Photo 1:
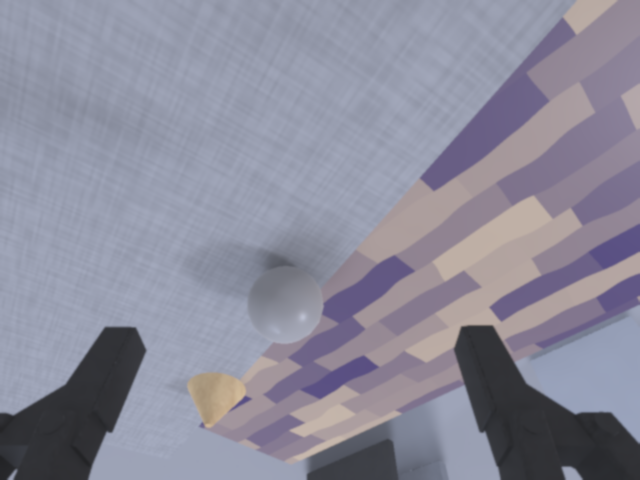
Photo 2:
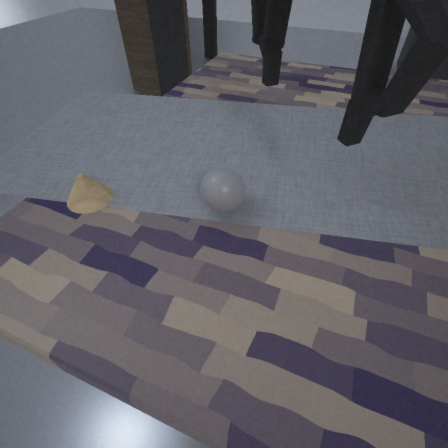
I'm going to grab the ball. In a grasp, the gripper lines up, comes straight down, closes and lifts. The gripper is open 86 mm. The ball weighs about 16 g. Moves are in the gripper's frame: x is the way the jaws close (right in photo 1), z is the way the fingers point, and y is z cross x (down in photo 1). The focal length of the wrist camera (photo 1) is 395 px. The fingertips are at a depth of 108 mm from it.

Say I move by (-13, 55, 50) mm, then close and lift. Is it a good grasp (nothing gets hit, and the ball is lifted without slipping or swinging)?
No.

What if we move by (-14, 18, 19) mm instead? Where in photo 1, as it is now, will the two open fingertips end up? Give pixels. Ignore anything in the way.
(135, 325) and (388, 324)

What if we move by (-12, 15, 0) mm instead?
(115, 369) and (405, 369)

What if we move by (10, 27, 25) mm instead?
(215, 330) and (451, 329)

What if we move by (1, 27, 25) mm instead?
(190, 329) and (427, 328)
